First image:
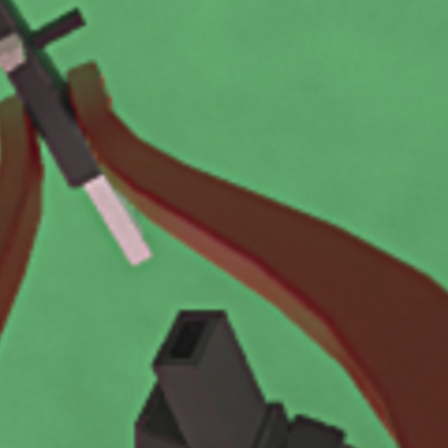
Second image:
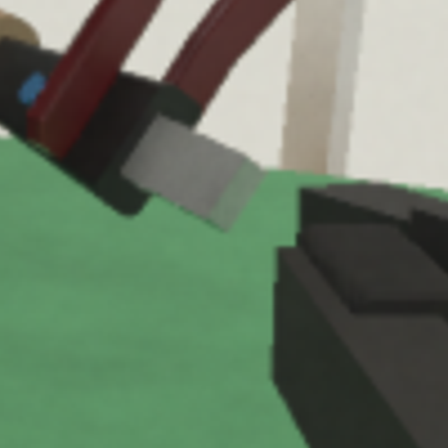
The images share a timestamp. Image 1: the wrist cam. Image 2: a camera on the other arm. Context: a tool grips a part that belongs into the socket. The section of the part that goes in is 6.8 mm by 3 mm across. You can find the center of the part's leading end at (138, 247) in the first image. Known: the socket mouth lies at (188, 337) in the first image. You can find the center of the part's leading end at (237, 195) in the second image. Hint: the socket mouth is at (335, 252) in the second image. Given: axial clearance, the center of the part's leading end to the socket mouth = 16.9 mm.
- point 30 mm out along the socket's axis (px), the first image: (105, 159)
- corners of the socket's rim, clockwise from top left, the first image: (185, 318), (209, 318), (190, 357), (165, 356)
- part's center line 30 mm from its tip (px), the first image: (34, 76)
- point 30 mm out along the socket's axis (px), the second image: (167, 192)
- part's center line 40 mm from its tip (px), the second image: (41, 97)
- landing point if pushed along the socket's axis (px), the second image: (339, 229)
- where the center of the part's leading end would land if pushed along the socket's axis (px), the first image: (184, 346)
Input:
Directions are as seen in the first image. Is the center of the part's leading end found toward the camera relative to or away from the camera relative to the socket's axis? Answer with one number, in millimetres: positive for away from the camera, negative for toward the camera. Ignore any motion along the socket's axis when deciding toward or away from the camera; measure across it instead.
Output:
-1.6
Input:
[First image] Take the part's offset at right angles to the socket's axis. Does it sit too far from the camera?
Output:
No.
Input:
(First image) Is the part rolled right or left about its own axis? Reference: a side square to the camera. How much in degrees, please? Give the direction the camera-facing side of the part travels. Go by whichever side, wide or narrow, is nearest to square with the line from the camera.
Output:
Can't tell exactly from this view: probably between 14.0 deg left and 16.0 deg right. I'd look again from closer, or from another side.
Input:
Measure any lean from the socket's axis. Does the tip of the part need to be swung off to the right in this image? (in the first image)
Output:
No.
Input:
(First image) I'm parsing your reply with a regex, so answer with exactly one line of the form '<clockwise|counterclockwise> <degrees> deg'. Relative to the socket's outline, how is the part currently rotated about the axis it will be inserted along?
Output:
counterclockwise 34.8 deg
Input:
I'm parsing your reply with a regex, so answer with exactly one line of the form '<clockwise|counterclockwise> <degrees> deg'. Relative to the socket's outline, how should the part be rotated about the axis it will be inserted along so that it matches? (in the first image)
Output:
clockwise 34.8 deg
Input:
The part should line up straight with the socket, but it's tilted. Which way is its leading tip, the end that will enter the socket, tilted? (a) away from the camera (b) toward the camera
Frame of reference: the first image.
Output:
a
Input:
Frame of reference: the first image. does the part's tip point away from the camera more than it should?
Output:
yes
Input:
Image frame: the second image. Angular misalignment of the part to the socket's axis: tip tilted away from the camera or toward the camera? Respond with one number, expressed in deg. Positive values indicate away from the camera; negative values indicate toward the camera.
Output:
4.4
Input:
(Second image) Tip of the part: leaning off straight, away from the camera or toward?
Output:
Away
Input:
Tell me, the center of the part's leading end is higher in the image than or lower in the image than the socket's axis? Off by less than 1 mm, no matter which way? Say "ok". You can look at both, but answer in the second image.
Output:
higher
